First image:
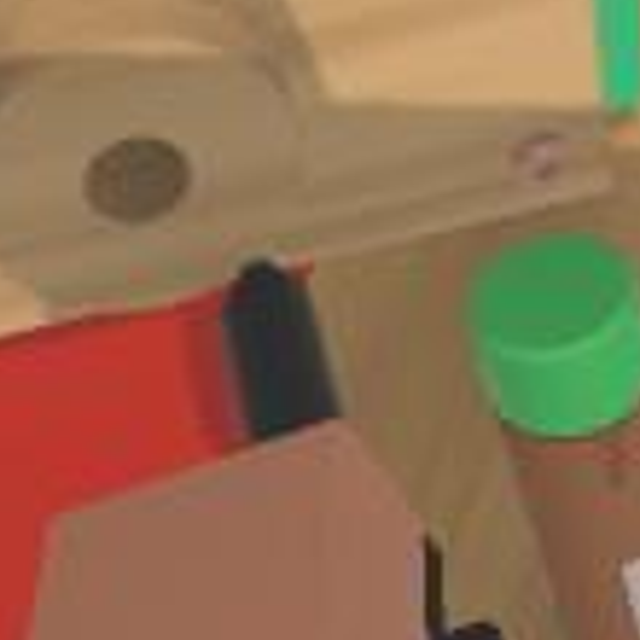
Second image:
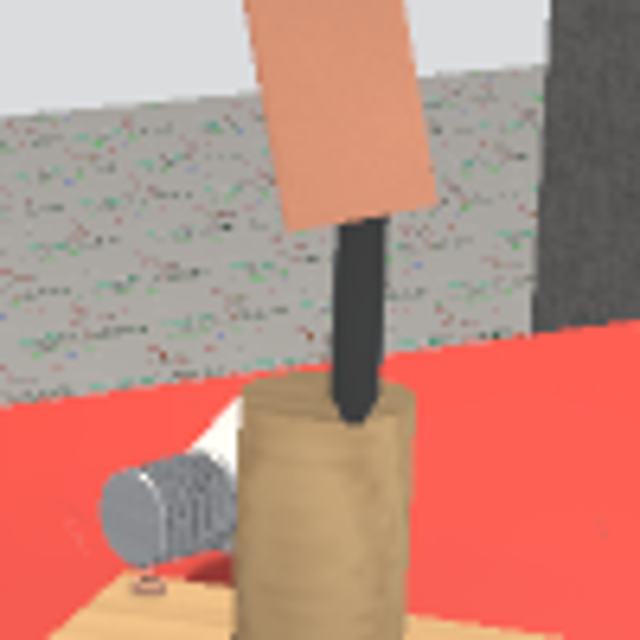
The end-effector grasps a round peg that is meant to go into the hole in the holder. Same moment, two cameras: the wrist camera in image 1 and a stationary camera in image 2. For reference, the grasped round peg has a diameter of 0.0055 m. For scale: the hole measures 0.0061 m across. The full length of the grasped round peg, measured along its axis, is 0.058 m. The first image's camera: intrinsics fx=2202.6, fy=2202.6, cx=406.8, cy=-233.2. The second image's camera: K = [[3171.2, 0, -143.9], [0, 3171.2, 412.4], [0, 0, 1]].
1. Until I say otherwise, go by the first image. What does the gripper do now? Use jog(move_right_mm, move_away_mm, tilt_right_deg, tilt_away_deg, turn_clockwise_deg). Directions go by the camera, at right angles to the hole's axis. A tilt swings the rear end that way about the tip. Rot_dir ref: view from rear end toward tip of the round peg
jog(-5.7, -8.7, 0, 0, 0)

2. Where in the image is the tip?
(258, 275)

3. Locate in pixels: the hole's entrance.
(137, 180)

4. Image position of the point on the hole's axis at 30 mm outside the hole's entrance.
(208, 596)

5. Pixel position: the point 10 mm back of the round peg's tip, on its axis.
(286, 395)

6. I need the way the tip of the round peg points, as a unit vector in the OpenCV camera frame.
[-0.21, -0.46, 0.86]

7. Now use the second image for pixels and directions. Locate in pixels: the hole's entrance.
(327, 395)

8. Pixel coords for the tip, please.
(353, 422)

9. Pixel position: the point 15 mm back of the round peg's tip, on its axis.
(359, 286)

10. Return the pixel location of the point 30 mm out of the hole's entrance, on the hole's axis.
(338, 128)

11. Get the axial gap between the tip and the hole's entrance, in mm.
0.2

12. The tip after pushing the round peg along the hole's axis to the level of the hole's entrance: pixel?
(353, 423)

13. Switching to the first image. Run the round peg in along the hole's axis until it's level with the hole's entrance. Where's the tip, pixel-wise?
(257, 273)

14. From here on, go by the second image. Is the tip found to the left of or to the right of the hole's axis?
right

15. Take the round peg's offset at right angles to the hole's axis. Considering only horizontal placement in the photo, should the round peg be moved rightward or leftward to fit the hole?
It should be moved leftward.
